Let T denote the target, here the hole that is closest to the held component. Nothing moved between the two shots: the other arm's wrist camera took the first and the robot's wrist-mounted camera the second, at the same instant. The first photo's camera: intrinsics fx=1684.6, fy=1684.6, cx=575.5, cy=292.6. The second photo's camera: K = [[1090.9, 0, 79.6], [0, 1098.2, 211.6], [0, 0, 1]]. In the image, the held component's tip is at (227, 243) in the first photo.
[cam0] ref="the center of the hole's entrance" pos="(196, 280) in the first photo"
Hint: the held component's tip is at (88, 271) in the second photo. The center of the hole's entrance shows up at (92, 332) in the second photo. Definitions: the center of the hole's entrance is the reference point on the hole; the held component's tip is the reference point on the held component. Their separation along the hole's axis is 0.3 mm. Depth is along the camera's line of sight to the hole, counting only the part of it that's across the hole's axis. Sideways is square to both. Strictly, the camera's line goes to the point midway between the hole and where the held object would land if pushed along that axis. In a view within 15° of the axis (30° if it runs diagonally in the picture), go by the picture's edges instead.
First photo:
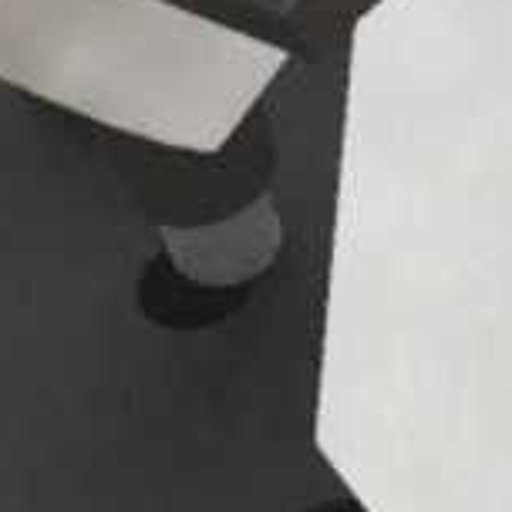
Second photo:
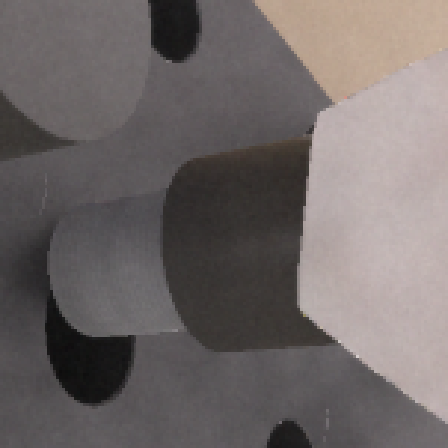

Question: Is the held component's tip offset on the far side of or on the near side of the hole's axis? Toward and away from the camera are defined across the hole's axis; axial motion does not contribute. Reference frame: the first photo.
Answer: far side
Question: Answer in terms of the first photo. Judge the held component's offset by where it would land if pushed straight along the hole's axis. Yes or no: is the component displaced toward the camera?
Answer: No
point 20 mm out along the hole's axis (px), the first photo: (145, 165)
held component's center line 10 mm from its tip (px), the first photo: (206, 188)
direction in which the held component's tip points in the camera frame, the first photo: [0.06, 0.58, 0.81]
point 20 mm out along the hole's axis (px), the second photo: (279, 315)
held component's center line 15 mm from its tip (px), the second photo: (226, 252)
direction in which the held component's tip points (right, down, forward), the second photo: [-0.79, 0.14, 0.59]
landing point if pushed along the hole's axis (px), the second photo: (86, 271)
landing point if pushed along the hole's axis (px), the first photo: (227, 245)
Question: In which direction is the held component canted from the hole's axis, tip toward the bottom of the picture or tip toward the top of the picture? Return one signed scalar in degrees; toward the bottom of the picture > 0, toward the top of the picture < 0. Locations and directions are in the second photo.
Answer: 0
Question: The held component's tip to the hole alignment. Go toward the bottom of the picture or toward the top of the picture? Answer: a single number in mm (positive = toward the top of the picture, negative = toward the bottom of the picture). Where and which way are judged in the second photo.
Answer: -5.8
